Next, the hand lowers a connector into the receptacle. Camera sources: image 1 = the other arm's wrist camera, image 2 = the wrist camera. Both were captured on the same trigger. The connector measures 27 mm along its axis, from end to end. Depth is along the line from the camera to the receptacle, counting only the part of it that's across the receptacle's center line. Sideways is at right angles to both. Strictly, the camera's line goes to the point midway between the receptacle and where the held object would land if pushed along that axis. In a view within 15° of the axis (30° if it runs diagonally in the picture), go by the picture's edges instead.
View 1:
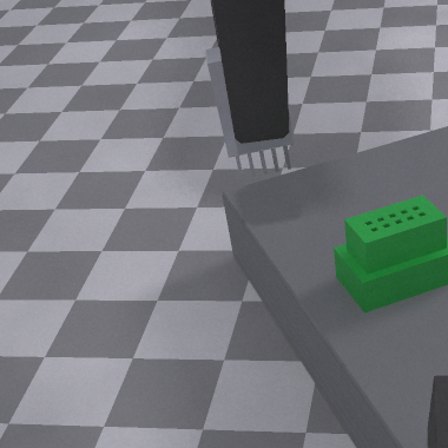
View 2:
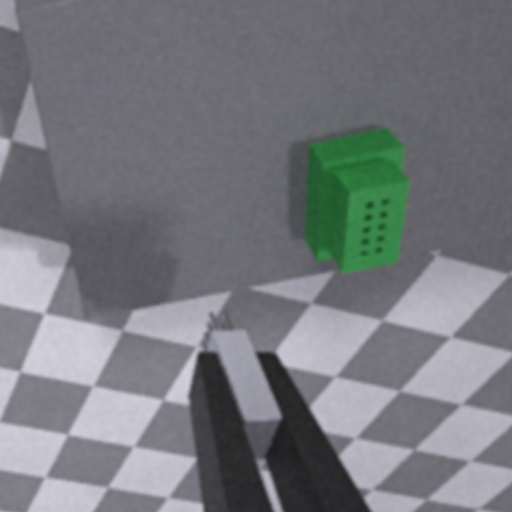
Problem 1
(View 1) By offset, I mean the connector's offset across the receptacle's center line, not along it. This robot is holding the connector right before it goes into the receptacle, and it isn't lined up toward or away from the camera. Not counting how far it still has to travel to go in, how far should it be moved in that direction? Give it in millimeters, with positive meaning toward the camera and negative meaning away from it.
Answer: +21.5 mm
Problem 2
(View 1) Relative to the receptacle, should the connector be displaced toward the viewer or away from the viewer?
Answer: Toward the viewer
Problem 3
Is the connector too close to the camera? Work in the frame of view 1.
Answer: No.
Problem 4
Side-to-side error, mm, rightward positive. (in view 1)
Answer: -25.2 mm
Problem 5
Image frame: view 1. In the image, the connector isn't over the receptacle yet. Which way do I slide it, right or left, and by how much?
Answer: Right, 25.2 mm
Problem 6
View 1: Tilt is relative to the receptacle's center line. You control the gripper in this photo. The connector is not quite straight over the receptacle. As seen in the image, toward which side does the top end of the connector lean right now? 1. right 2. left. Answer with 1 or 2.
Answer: 2
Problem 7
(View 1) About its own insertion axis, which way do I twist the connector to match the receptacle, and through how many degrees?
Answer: Counterclockwise, through 13.5 degrees.
